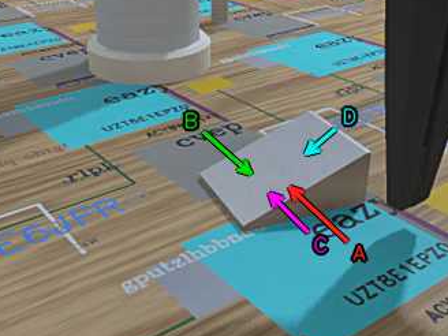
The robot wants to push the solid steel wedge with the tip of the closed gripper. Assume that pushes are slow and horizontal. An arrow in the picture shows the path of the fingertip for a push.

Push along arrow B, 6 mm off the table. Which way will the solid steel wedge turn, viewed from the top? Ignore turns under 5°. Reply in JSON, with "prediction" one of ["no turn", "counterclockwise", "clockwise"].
{"prediction": "counterclockwise"}
